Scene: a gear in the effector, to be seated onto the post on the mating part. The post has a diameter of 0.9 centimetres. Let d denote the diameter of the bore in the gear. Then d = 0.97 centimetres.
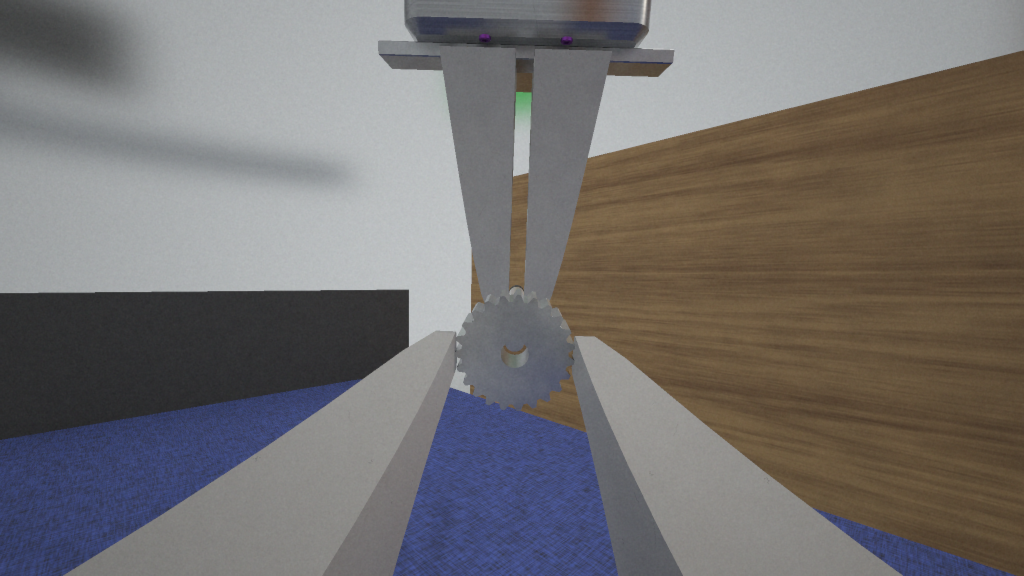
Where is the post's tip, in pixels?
(514, 342)
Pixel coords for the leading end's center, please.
(515, 342)
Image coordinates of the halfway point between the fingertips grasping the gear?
(514, 350)
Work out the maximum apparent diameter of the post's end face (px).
19
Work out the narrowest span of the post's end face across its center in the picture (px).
18
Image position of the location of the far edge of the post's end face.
(514, 351)
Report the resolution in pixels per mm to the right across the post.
2.1
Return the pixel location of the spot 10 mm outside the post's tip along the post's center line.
(514, 348)
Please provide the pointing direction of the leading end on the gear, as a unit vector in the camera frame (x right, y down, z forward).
[0.02, -0.16, 0.99]
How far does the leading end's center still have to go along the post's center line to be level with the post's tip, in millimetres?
36.6 mm
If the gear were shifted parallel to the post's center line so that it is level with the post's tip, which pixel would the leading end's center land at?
(515, 320)
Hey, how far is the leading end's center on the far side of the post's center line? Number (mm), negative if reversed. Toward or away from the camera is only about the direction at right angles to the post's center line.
-11.0
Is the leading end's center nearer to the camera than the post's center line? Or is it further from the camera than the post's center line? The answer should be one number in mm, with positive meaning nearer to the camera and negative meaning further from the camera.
11.0
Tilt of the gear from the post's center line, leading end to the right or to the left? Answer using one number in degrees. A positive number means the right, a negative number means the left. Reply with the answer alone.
0
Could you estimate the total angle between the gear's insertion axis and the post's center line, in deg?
0
